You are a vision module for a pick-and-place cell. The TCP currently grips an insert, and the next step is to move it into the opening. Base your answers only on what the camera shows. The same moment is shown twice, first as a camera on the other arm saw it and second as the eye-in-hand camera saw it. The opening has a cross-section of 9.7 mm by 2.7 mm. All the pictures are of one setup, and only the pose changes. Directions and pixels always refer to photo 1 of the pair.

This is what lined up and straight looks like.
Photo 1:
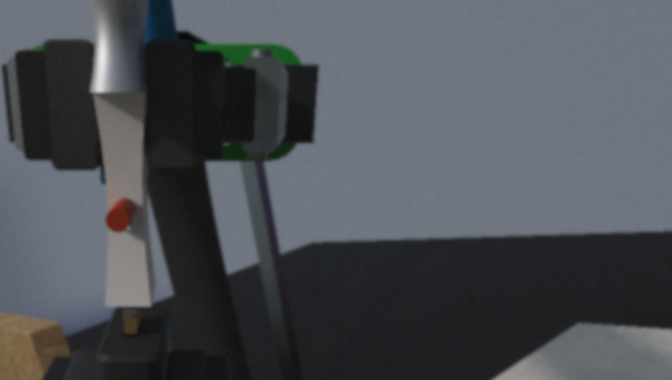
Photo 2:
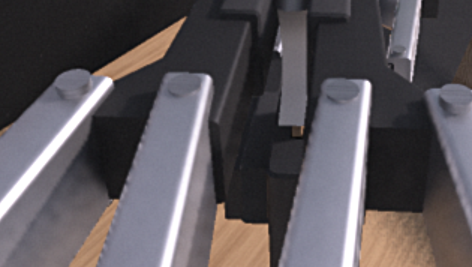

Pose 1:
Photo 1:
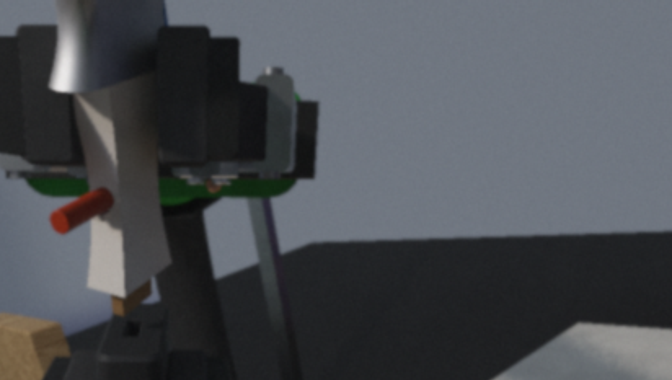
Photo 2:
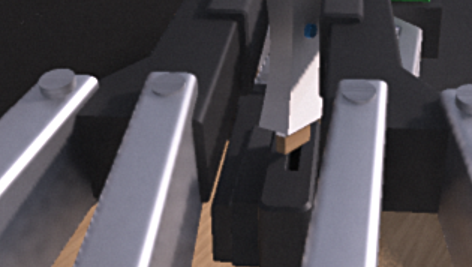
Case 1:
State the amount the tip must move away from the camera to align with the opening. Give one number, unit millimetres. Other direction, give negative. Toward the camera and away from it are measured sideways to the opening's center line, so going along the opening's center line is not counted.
-2

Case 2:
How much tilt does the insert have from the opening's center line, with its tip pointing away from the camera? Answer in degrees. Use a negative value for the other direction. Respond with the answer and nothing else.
13.3

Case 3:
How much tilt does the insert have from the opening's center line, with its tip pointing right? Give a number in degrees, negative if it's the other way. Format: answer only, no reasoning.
1.5

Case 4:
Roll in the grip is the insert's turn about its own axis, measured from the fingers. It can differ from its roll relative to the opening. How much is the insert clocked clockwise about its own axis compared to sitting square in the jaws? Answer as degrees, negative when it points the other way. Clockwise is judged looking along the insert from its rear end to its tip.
29.6
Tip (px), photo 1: (132, 304)
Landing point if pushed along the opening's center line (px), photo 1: (133, 324)
